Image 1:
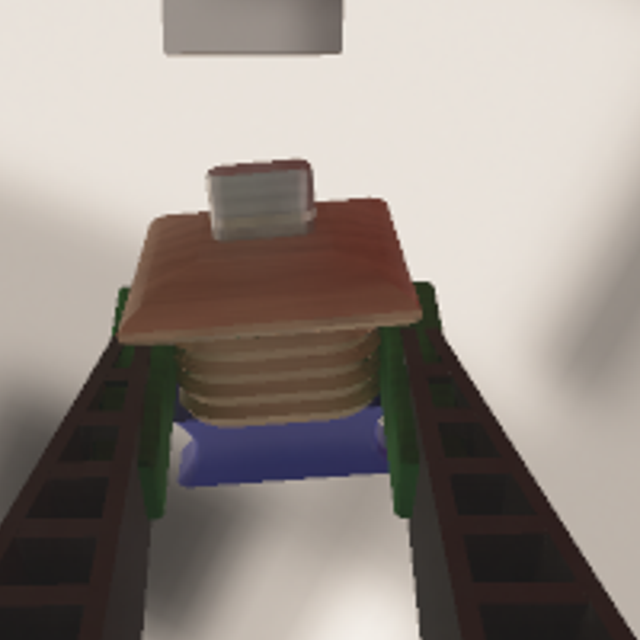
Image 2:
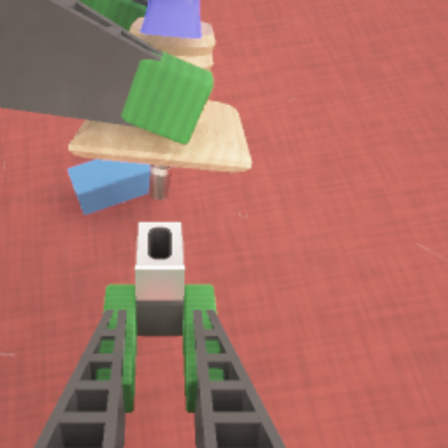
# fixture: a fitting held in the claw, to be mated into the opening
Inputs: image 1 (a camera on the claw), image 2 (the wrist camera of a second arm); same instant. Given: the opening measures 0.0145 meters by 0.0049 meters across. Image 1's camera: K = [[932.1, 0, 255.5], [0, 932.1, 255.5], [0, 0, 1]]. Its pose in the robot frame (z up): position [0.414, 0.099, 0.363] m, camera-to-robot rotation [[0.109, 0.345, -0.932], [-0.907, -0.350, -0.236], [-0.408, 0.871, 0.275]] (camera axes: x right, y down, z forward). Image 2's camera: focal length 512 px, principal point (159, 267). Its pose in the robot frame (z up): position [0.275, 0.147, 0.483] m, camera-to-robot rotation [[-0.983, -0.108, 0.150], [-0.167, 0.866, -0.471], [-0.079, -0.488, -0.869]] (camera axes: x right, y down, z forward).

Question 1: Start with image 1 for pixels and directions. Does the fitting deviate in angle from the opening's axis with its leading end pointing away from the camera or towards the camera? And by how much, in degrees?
towards, 4°
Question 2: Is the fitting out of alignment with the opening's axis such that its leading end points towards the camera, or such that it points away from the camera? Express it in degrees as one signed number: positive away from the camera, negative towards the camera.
-4
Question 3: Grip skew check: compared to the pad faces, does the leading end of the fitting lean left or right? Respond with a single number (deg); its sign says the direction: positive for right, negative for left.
-4
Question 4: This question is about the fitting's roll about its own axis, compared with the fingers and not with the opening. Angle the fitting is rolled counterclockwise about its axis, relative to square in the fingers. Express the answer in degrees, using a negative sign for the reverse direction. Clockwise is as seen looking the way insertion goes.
0
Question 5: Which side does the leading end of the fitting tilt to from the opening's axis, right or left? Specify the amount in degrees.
left, 4°
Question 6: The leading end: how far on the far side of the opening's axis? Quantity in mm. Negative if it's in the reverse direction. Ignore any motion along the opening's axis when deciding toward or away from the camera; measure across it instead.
0
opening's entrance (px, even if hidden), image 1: (256, 49)
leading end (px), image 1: (258, 167)
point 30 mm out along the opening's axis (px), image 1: (260, 270)
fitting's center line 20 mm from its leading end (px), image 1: (271, 301)
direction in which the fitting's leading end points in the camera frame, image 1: [-0.10, -0.90, -0.42]
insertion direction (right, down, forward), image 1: [-0.02, -0.94, -0.35]
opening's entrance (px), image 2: (159, 242)
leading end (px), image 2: (159, 188)
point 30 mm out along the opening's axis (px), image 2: (159, 128)
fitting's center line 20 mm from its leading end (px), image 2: (167, 102)
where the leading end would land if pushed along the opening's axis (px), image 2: (159, 242)
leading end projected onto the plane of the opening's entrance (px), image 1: (256, 49)
